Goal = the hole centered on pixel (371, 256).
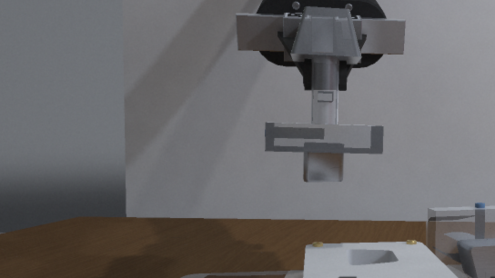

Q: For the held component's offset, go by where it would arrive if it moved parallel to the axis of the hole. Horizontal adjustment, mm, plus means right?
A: 22.0 mm

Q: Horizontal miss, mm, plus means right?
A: -22.0 mm

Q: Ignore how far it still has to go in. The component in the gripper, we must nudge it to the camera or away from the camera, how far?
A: To the camera, 54.3 mm.

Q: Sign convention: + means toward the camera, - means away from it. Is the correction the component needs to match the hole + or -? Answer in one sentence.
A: The correction is +.
